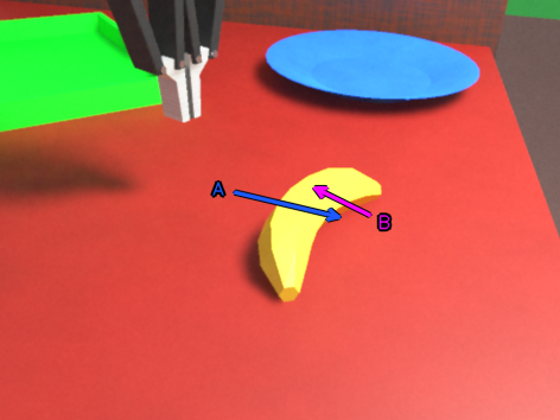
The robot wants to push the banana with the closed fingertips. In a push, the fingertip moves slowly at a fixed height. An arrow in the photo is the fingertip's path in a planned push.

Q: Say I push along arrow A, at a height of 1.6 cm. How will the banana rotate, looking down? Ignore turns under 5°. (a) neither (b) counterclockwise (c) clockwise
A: c
